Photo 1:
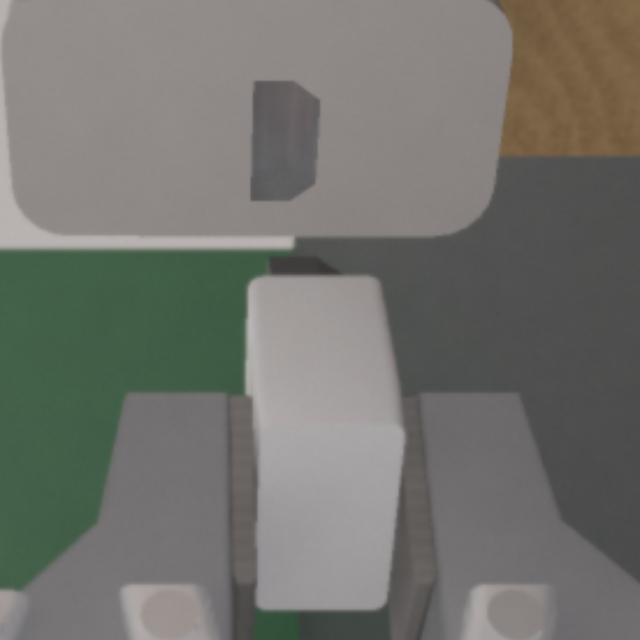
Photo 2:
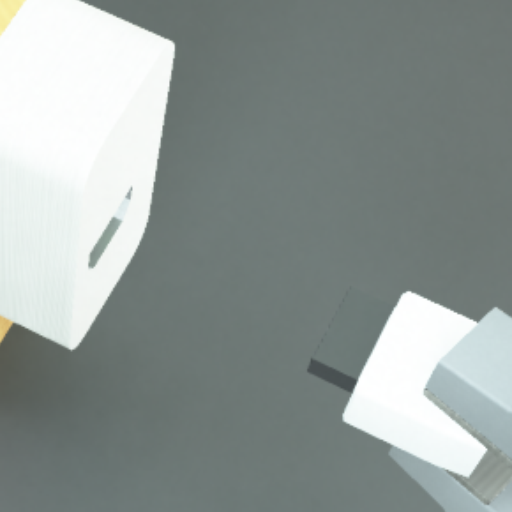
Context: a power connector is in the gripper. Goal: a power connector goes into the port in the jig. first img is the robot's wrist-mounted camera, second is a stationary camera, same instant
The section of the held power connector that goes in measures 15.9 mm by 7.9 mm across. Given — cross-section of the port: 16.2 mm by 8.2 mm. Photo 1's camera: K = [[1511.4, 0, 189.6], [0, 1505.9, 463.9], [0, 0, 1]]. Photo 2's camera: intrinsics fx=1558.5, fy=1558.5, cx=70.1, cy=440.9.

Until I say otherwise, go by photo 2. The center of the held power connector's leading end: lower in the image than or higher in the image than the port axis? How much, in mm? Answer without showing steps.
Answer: 0.0 mm
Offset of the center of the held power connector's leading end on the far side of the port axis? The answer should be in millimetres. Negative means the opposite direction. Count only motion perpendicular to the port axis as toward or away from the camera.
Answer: 0.0
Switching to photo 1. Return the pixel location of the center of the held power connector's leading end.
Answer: (304, 322)
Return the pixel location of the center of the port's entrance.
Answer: (284, 142)
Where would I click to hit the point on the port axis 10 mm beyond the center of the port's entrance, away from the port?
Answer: (289, 180)
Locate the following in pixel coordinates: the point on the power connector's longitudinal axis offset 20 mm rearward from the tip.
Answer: (317, 440)
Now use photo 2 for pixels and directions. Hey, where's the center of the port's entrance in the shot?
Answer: (109, 231)
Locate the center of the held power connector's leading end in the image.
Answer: (326, 333)
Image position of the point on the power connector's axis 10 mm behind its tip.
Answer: (380, 358)
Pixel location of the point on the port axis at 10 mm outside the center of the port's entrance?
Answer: (161, 255)
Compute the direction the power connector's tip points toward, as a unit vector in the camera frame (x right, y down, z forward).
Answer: [-0.88, -0.44, 0.17]
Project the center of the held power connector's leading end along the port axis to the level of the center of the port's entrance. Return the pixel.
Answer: (109, 231)
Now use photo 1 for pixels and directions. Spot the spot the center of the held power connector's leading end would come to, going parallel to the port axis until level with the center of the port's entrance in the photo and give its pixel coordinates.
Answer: (284, 142)
